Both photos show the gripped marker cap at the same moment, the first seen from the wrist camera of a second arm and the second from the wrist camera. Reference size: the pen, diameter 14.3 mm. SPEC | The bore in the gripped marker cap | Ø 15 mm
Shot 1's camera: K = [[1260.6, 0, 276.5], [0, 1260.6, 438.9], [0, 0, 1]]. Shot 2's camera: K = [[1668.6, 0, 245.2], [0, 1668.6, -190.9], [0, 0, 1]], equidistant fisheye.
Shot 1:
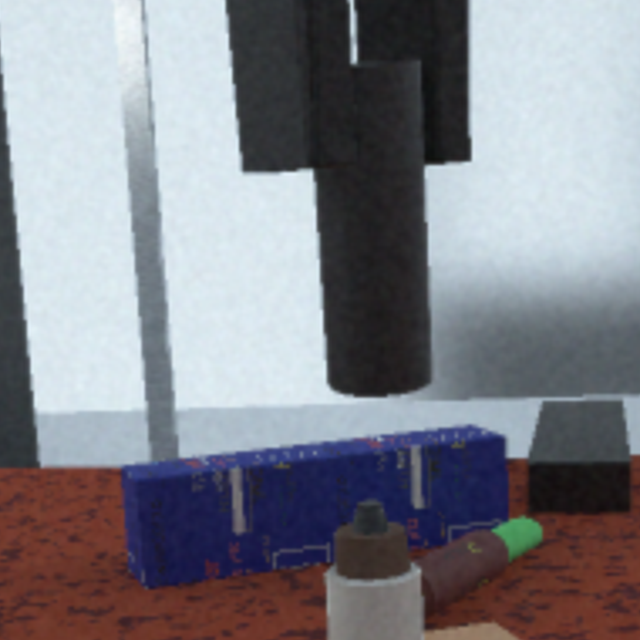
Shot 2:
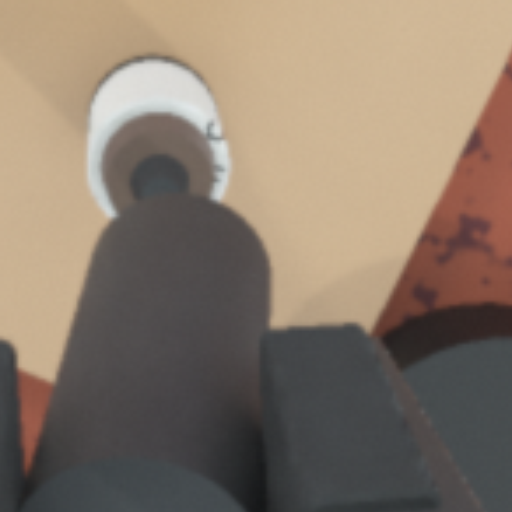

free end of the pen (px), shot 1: [369, 503]
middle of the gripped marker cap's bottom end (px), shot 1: [380, 382]
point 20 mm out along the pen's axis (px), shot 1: [364, 395]
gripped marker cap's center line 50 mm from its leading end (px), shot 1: [365, 95]
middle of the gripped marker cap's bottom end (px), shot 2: [180, 276]
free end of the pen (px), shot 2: [161, 193]
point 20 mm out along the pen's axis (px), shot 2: [166, 243]
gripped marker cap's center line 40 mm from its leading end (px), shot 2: [150, 467]
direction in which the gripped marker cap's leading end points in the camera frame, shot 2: [0.02, -0.13, 0.99]
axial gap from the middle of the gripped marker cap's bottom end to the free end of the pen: 22.4 mm
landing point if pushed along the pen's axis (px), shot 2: [172, 217]
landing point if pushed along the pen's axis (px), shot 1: [385, 504]

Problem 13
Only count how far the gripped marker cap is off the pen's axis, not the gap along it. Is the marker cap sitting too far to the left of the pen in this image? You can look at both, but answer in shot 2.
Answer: No

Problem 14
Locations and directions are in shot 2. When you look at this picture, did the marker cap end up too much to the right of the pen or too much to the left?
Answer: right

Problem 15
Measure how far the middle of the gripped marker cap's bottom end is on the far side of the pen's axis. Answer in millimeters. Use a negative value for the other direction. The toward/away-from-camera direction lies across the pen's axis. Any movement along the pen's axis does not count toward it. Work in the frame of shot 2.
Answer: +3.1

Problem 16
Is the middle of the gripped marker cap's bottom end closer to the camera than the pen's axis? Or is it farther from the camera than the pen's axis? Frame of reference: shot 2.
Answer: farther

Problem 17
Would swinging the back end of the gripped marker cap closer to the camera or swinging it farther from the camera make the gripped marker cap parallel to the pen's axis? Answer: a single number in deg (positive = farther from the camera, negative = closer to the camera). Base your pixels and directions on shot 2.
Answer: -5

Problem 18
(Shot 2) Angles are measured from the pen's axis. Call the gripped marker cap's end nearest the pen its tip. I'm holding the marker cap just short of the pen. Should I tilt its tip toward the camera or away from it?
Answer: Away from the camera.

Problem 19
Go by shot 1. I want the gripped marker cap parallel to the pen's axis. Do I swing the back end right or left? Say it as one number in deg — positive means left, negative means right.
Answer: 0
